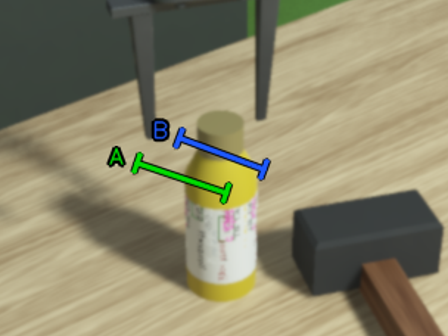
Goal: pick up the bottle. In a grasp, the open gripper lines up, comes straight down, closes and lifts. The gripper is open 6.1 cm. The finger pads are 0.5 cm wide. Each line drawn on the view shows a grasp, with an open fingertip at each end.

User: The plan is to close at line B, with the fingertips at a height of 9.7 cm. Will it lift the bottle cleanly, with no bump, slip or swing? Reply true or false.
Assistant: true
